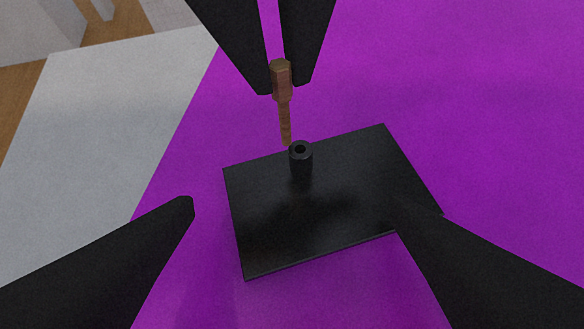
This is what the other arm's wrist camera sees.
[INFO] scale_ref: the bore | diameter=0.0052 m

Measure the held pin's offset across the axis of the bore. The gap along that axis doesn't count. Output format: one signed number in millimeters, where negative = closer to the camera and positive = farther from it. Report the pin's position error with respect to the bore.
3
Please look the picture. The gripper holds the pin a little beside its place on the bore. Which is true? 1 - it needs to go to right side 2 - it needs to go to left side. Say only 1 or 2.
1
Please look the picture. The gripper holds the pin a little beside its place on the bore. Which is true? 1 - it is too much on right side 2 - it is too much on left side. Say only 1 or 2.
2
